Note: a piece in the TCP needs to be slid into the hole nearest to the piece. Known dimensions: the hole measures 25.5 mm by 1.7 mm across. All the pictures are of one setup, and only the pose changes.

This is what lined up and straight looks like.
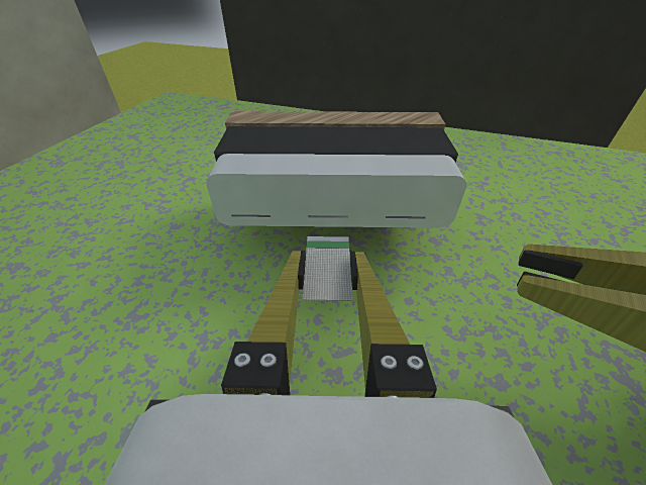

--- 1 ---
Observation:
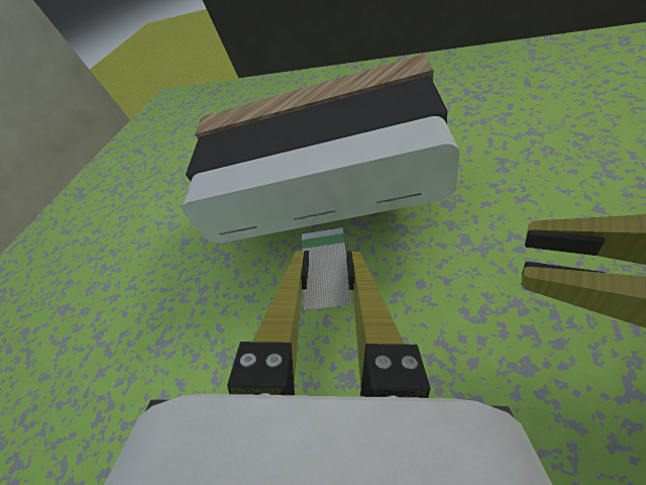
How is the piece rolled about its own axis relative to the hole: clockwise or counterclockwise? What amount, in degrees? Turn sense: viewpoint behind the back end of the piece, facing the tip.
4° clockwise

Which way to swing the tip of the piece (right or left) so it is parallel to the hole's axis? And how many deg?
2° right

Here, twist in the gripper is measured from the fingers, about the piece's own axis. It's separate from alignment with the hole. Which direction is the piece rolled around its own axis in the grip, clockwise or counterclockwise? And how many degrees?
11° counterclockwise

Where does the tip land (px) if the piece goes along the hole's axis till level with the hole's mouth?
[321, 218]

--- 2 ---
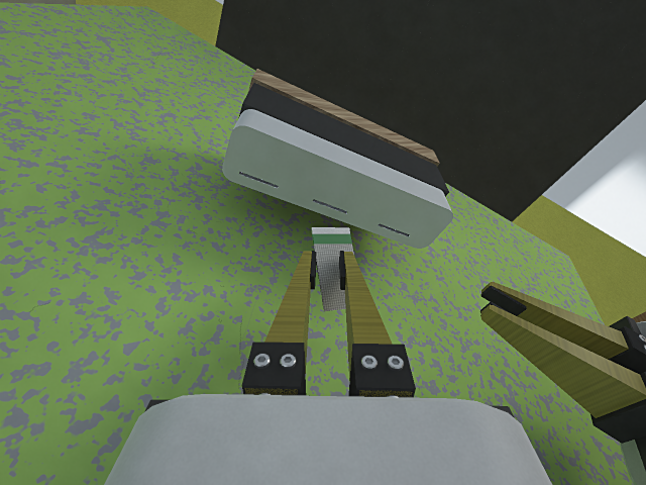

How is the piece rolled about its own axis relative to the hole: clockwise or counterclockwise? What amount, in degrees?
0°

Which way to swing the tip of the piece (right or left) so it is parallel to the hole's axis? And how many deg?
9° right

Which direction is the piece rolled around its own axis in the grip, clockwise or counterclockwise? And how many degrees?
26° clockwise

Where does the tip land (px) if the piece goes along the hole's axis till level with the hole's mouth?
[330, 194]

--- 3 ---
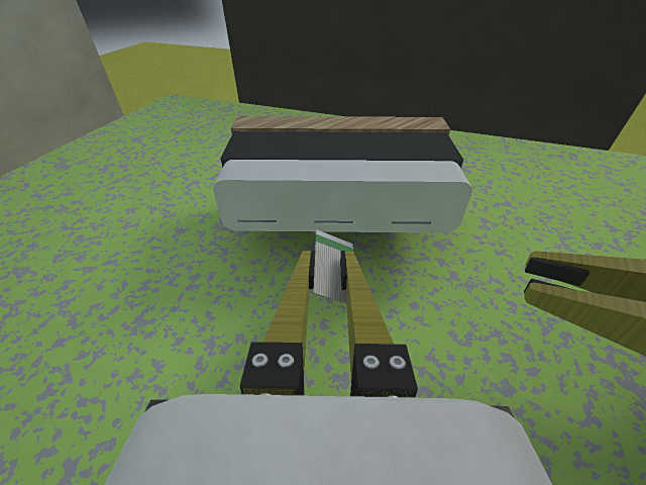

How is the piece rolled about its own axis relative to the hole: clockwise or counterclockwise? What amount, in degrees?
27° clockwise

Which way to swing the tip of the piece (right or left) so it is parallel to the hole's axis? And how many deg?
0°

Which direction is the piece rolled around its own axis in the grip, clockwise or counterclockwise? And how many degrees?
27° clockwise

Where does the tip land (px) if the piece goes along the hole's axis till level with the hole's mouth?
[334, 218]

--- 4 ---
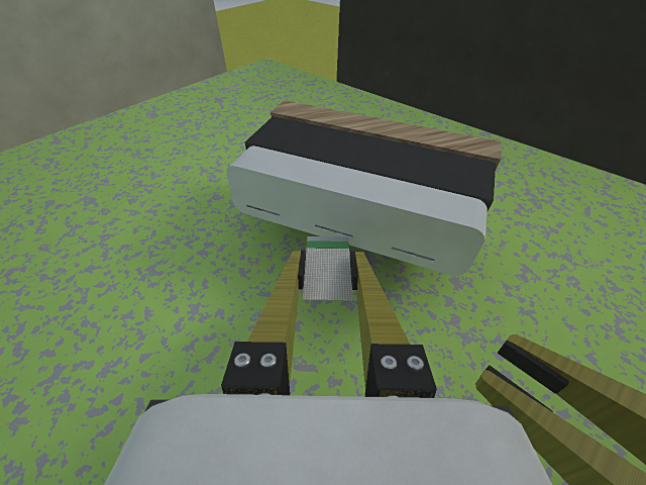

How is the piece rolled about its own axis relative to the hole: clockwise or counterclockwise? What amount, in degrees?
2° counterclockwise

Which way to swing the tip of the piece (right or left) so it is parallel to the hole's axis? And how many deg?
18° right

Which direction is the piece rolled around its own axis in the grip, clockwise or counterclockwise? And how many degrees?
0°

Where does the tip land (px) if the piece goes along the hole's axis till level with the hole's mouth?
[333, 226]

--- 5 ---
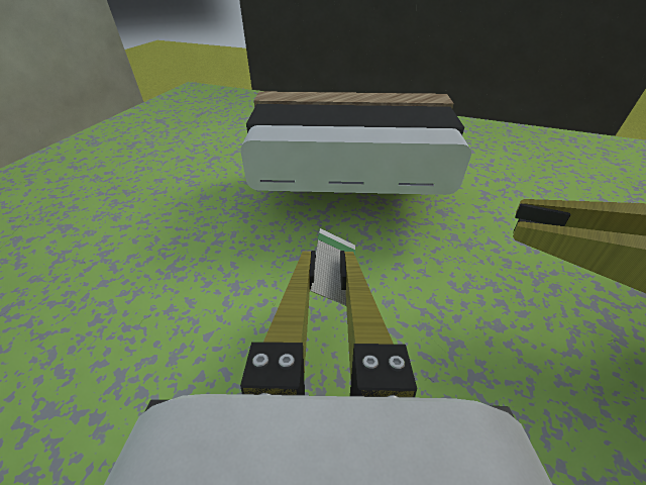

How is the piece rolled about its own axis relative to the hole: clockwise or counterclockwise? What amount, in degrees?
29° clockwise

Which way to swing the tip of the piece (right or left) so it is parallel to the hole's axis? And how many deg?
3° left

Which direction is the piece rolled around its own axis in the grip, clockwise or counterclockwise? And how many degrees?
29° clockwise

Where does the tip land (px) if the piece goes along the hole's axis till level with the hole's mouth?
[338, 185]

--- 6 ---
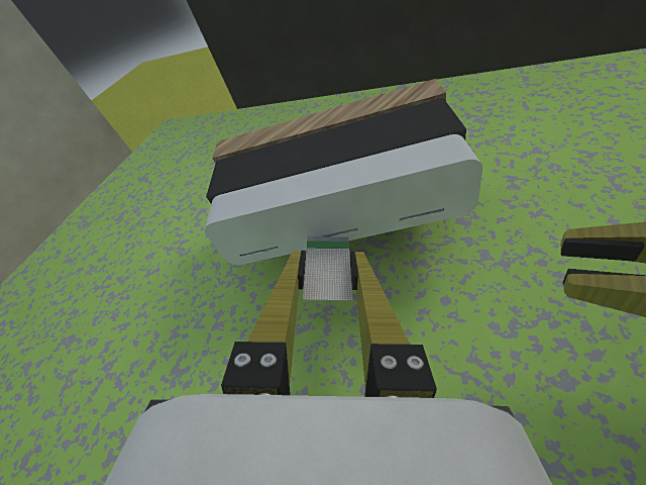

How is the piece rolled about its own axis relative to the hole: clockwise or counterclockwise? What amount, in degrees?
15° clockwise

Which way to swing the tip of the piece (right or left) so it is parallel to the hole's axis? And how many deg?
4° left

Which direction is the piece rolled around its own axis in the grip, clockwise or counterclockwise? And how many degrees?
0°

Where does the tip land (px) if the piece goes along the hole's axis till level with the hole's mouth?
[327, 236]

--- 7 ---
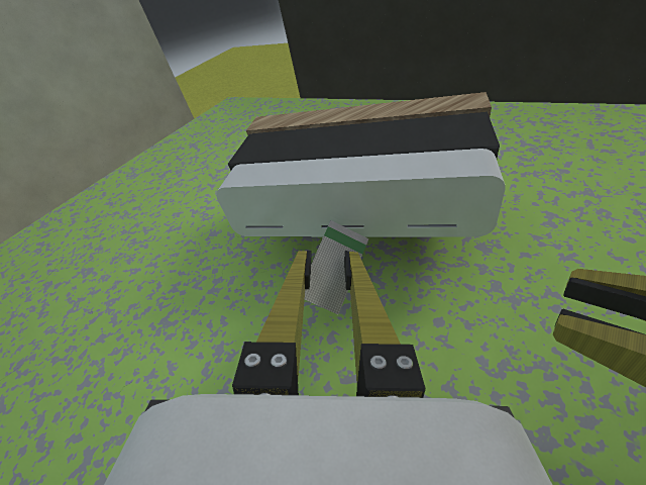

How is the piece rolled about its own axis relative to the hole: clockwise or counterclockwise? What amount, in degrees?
33° clockwise

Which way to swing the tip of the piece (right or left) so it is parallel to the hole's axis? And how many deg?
11° left

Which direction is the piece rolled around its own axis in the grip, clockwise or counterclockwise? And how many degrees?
15° clockwise

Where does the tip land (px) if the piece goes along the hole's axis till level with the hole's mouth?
[350, 225]
